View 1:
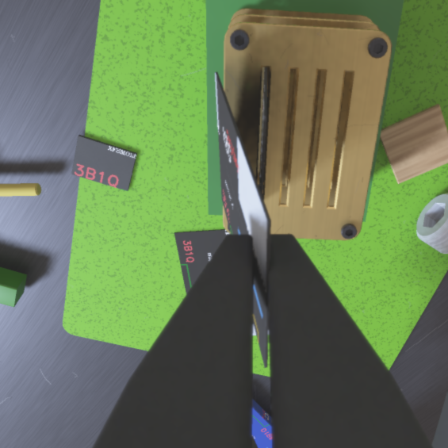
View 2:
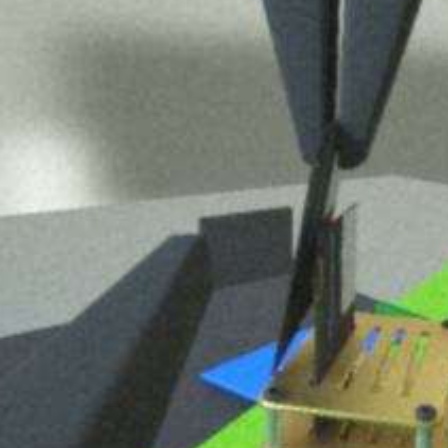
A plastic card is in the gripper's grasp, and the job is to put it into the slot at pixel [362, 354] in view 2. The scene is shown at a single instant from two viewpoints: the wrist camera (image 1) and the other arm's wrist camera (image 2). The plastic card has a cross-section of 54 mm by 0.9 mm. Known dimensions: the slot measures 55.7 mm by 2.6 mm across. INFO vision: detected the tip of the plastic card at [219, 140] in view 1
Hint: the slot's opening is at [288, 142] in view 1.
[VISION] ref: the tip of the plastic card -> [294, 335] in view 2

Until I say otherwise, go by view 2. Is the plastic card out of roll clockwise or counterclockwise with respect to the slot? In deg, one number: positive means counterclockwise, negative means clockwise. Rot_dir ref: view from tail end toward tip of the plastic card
3

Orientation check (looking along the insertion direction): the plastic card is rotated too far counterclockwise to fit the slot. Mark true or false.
True

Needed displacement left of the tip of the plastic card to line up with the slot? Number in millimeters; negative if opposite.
-25

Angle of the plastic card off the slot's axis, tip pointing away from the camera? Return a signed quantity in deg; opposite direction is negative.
11

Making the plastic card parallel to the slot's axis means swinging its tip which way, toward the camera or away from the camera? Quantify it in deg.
toward, 11°

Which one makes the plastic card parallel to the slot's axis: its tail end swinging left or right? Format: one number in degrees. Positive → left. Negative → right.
10

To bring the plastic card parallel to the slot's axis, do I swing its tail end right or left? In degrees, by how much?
left, 10°

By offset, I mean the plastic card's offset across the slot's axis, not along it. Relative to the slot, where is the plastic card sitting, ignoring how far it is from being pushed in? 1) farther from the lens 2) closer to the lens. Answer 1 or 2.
1
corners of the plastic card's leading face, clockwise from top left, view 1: [215, 75], [217, 75], [223, 195], [221, 196]
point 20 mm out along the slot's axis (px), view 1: [290, 162]
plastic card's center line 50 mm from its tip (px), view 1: [242, 219]
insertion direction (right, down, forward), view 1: [-0.01, -0.52, 0.85]
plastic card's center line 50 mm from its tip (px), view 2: [319, 216]
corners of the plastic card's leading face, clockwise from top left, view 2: [311, 303], [313, 304], [274, 374], [271, 374]
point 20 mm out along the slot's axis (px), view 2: [363, 303]
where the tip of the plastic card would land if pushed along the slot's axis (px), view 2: [294, 346]
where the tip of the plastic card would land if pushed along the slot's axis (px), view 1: [220, 136]
